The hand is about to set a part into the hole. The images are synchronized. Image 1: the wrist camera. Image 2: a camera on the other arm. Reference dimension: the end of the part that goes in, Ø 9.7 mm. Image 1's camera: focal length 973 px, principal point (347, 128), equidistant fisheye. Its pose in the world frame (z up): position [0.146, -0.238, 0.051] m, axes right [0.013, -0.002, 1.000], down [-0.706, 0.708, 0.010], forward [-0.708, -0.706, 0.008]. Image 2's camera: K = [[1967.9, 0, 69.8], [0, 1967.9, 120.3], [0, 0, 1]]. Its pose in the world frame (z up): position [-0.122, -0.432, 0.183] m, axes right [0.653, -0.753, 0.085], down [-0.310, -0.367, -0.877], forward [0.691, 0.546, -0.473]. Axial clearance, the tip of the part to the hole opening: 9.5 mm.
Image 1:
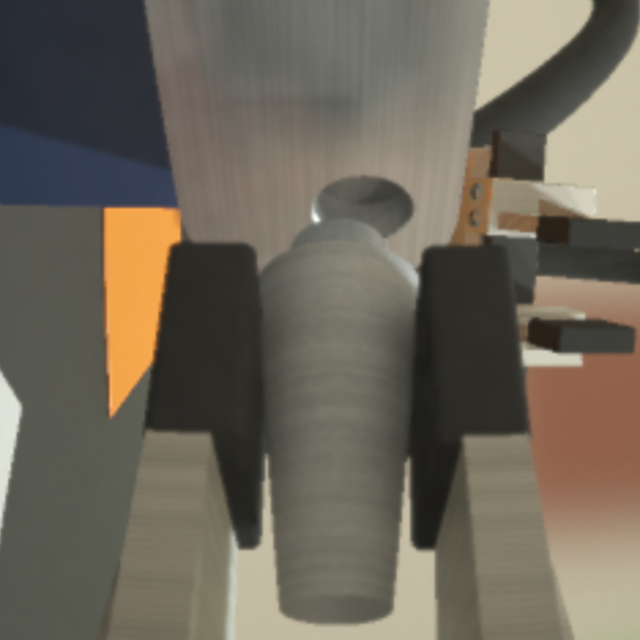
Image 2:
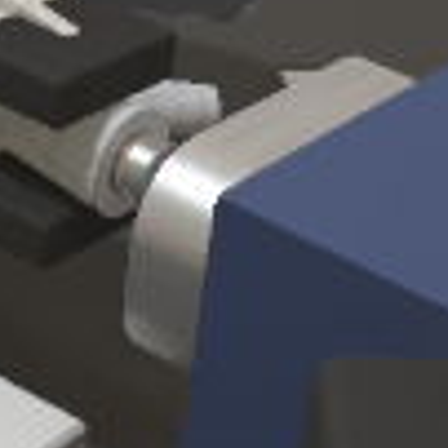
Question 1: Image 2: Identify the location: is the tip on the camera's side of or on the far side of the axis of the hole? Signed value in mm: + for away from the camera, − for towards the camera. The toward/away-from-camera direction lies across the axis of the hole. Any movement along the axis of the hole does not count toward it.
5.9
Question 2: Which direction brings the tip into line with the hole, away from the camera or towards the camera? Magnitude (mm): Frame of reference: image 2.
towards, 5.9 mm
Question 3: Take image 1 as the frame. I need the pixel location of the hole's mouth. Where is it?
(363, 209)
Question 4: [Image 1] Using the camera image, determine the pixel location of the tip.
(338, 247)
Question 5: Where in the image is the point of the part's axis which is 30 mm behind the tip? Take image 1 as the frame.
(336, 525)
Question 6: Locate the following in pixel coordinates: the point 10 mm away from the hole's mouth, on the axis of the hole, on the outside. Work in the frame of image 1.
(363, 282)
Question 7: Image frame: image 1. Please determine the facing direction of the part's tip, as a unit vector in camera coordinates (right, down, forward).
[0.00, -0.71, 0.71]
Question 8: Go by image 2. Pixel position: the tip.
(162, 178)
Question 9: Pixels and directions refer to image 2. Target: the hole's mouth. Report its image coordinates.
(196, 202)
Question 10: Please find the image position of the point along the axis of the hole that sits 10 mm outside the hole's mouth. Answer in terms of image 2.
(137, 172)
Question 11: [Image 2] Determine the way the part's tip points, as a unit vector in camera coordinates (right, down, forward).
[0.75, 0.37, -0.55]
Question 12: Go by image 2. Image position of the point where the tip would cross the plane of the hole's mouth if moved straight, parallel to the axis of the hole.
(218, 205)
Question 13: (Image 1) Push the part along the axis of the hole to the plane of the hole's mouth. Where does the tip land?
(339, 177)
